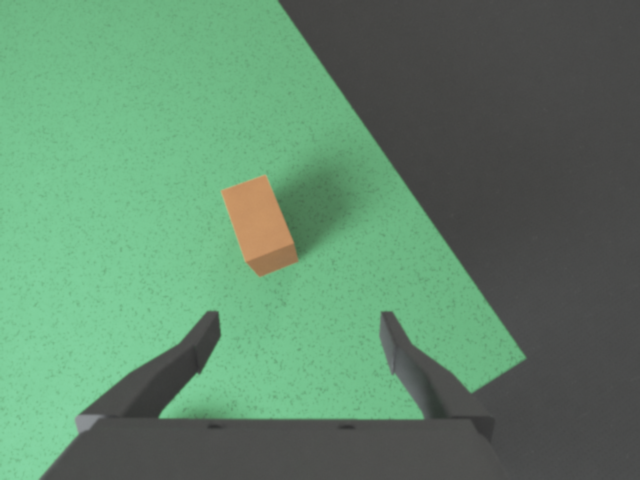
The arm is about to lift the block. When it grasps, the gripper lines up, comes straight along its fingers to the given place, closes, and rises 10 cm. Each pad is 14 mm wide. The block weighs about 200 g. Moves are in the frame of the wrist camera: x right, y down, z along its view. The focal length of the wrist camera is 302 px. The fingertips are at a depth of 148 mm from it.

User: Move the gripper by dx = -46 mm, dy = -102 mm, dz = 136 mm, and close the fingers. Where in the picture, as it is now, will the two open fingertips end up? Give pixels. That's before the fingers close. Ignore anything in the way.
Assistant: (218, 175) and (301, 175)

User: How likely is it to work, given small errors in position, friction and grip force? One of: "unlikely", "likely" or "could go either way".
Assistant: unlikely
